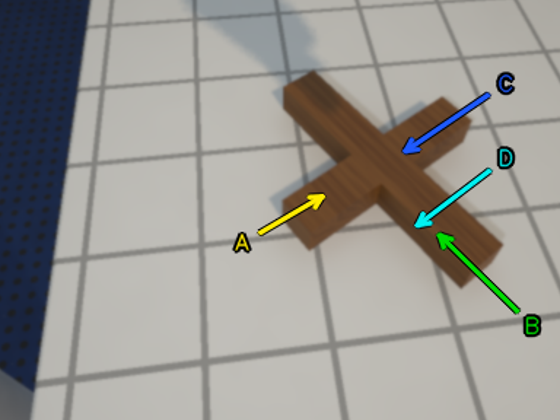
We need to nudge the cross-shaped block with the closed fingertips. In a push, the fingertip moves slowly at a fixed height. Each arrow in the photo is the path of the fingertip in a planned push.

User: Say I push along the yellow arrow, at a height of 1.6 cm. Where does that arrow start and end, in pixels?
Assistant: From (260, 232) to (322, 196)

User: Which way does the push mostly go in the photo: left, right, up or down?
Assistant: right

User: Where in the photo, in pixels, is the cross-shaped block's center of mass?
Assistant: (380, 168)

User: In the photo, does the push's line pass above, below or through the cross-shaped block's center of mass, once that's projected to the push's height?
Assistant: Through it

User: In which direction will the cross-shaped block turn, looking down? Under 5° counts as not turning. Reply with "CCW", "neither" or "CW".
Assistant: neither
